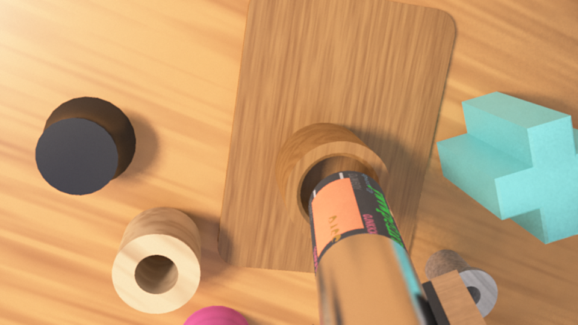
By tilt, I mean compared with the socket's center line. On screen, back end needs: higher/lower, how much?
Higher, 4°
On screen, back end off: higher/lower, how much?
Lower, 4°
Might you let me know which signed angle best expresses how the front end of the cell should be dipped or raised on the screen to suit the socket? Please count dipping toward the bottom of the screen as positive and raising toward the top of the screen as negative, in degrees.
+4°
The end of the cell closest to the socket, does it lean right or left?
It leans right.
